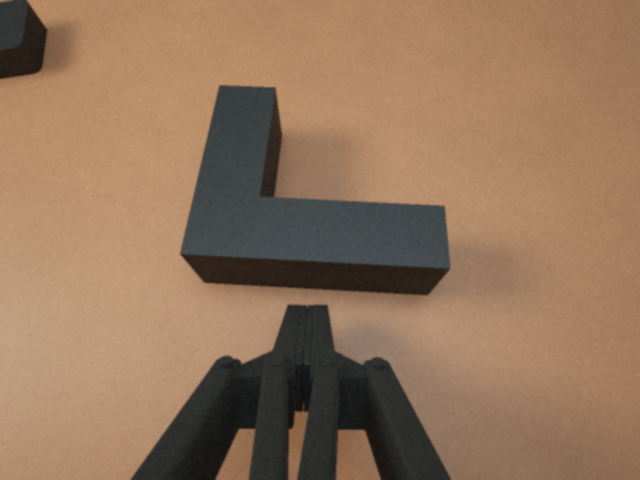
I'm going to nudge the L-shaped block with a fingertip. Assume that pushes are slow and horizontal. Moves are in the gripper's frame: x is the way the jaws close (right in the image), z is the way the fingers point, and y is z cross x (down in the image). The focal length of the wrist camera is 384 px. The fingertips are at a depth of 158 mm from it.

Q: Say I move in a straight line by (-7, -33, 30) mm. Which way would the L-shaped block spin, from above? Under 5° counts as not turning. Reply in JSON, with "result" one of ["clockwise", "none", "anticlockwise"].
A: {"result": "none"}
